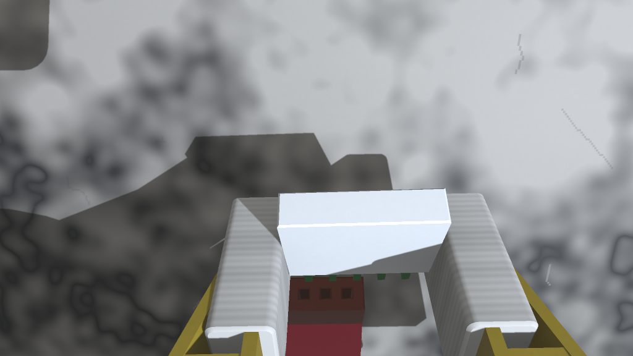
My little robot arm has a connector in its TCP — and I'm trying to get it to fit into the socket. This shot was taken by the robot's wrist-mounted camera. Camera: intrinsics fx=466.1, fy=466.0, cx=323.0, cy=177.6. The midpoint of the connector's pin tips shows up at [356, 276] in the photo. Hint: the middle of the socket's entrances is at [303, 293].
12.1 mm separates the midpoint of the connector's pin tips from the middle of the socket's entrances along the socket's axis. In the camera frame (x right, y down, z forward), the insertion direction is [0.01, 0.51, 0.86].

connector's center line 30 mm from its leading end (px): [362, 212]
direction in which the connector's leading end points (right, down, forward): [0.03, 0.52, 0.85]
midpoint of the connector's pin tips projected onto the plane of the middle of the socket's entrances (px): [354, 293]
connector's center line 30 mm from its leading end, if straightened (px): [365, 214]

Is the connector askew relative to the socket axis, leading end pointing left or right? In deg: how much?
right, 1°

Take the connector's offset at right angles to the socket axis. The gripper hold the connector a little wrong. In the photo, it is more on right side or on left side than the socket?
Right side

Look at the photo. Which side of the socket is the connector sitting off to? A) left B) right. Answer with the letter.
B

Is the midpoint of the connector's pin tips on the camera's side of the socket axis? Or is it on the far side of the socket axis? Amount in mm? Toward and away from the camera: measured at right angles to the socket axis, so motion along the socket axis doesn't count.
camera's side, 0.2 mm

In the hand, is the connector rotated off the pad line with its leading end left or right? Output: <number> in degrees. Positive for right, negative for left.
1
